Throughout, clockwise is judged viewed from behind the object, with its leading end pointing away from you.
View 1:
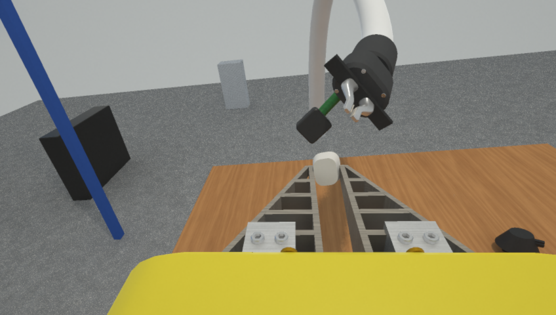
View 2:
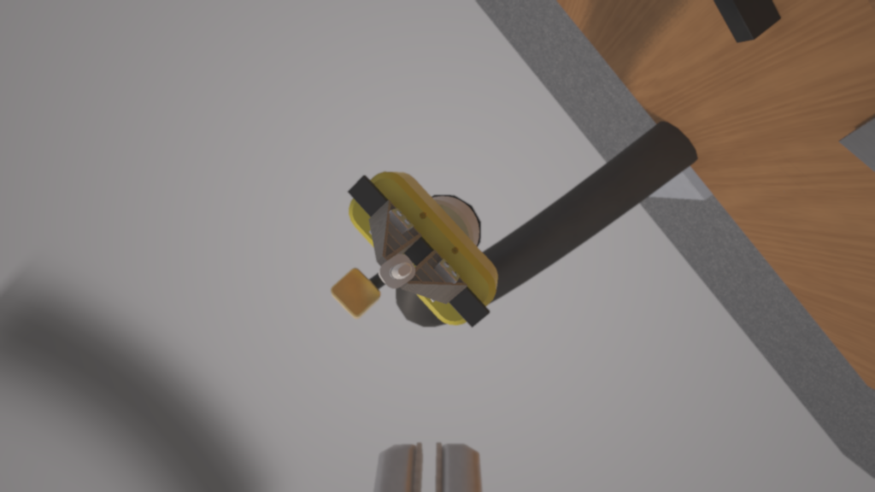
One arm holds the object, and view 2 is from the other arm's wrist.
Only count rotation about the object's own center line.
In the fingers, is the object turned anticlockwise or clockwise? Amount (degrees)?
anticlockwise, 8 deg
